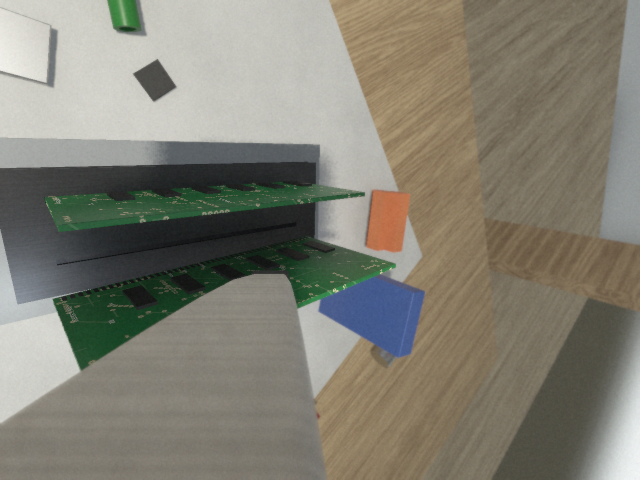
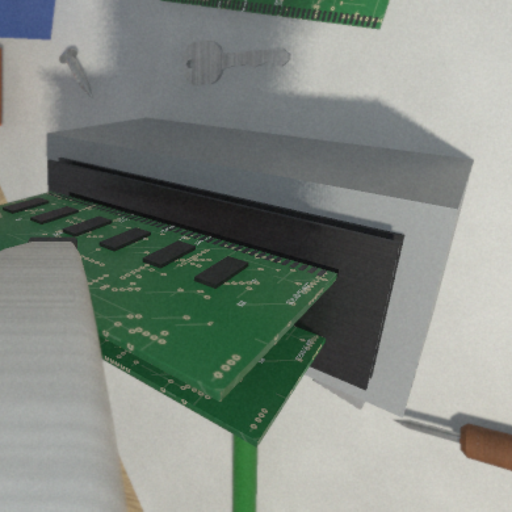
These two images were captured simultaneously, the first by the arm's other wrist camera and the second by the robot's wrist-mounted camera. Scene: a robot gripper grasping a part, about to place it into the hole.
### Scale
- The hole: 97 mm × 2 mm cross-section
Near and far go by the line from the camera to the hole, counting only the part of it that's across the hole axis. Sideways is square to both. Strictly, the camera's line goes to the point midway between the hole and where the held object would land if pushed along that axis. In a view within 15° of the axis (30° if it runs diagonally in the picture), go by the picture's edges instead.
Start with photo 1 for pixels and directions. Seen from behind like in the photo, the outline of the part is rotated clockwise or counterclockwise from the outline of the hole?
counterclockwise
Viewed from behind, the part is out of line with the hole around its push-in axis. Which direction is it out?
Counterclockwise
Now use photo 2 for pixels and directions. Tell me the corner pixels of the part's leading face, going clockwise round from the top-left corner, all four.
(56,192), (325,269), (324,276), (56,196)
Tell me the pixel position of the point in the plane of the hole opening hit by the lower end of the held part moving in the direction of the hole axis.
(185,212)
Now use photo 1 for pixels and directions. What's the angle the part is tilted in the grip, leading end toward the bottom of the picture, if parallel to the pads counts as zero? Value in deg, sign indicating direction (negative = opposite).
0
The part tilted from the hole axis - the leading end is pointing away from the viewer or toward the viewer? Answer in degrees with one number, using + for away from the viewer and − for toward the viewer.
-2
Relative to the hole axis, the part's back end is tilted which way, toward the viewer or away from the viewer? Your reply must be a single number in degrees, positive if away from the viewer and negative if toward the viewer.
2
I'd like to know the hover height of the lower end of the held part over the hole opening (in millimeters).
14.2 mm
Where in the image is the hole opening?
(202,239)
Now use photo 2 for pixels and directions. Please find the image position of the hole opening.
(176,225)
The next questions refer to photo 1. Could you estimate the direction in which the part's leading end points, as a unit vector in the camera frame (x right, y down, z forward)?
[-0.68, -0.21, 0.71]
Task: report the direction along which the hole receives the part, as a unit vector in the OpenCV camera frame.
[-0.64, -0.22, 0.74]
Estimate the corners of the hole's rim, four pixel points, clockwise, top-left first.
(63,258), (293,222), (293,226), (64,264)
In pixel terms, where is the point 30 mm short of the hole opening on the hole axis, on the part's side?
(236,258)
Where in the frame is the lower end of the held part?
(209,261)
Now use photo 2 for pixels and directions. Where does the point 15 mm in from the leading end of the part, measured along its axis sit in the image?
(126,239)
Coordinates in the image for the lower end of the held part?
(160,224)
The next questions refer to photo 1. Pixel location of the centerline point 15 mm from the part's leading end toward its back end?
(229,272)
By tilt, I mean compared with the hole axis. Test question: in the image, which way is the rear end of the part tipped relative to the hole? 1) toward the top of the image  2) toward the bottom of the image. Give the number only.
1
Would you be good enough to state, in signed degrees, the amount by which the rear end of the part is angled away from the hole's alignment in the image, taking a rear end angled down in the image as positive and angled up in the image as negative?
-2°
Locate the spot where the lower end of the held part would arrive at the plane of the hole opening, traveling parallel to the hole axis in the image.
(195,252)
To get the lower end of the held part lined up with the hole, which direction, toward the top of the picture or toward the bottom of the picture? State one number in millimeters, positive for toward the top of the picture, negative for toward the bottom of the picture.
6.0
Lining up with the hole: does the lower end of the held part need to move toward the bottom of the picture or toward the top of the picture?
up
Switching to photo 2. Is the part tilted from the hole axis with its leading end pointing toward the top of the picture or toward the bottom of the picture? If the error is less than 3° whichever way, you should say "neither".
neither
